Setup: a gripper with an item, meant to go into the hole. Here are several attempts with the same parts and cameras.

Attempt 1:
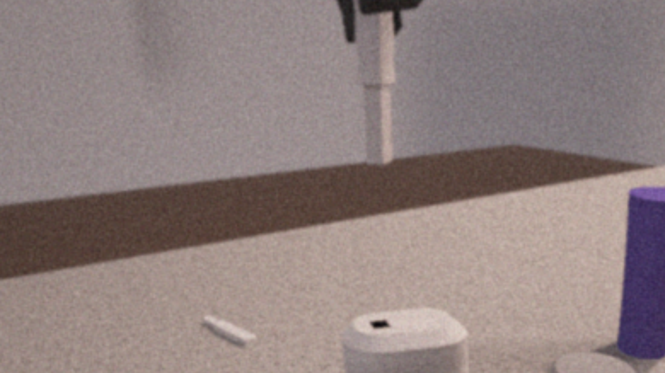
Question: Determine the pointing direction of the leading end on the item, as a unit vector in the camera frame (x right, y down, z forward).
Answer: [0.04, 0.93, 0.37]
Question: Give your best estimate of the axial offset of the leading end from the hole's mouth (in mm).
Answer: 29 mm

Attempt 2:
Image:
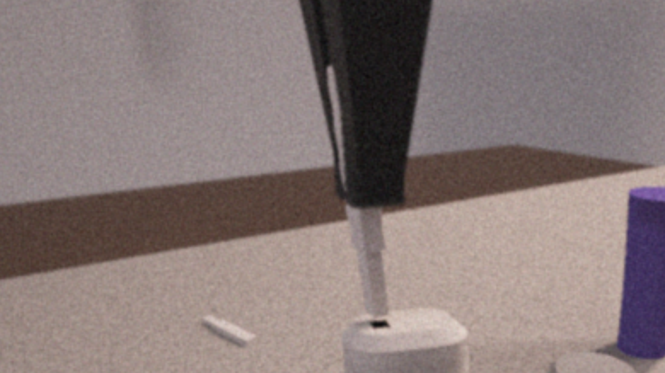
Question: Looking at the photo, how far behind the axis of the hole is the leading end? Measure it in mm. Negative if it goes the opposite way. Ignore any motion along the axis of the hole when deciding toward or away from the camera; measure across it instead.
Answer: 2
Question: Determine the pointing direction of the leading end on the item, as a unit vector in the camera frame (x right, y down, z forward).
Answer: [0.12, 0.93, 0.33]
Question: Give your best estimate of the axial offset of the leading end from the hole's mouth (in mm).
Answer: 1 mm

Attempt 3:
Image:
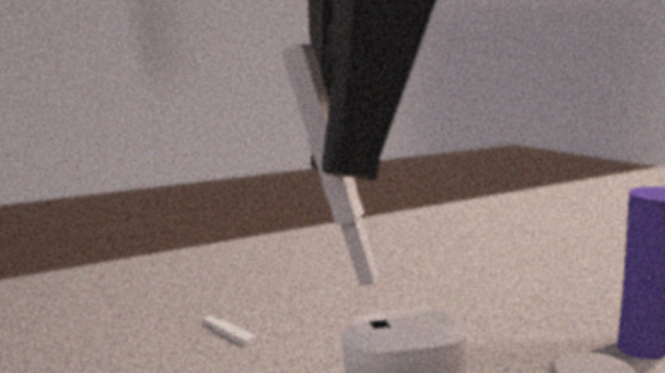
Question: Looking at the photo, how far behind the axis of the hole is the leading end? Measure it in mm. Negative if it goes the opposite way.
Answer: 7
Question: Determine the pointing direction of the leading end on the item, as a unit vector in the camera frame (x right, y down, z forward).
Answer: [0.28, 0.91, 0.30]
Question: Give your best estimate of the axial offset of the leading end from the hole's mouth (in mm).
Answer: 6 mm

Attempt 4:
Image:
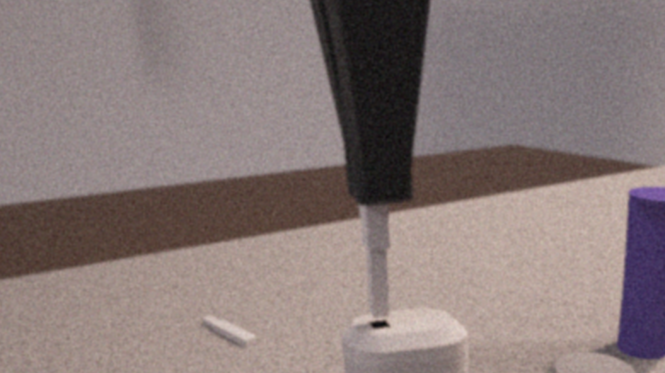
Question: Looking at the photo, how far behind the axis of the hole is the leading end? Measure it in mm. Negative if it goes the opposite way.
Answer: 0
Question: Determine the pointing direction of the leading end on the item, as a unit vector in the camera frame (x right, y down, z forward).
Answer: [0.05, 0.96, 0.27]
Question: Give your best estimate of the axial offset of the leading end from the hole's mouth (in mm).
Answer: 2 mm

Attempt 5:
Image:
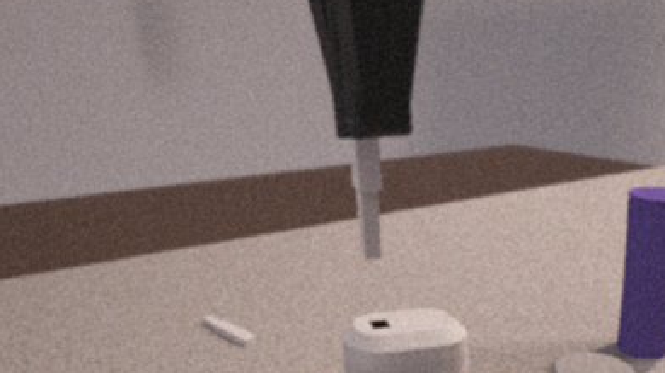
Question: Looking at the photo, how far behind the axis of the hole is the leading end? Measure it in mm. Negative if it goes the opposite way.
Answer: 3
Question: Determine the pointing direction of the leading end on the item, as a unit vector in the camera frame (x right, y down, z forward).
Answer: [0.05, 0.90, 0.43]
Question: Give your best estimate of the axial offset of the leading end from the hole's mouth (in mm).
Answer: 12 mm

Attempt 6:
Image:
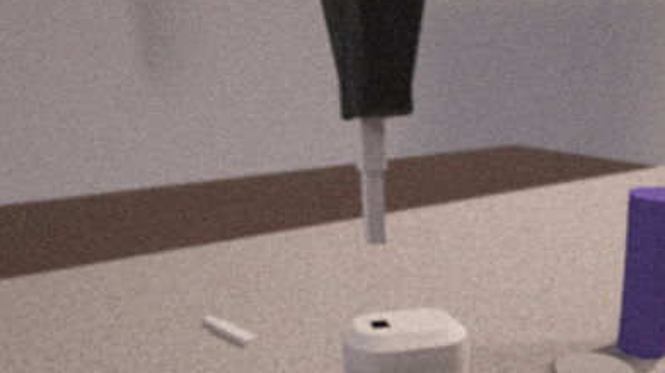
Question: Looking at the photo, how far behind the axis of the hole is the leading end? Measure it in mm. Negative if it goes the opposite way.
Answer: 0
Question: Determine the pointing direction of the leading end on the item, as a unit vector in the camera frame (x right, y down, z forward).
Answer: [0.05, 0.96, 0.27]
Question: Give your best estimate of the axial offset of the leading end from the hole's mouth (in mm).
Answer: 15 mm

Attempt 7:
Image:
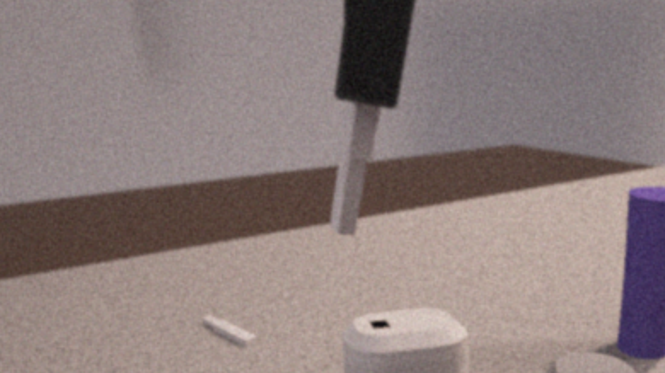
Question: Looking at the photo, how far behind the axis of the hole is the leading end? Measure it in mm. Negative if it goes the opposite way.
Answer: -5
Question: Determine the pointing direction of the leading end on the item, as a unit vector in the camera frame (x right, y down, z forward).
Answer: [-0.17, 0.92, 0.35]
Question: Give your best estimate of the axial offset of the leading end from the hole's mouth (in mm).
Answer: 18 mm
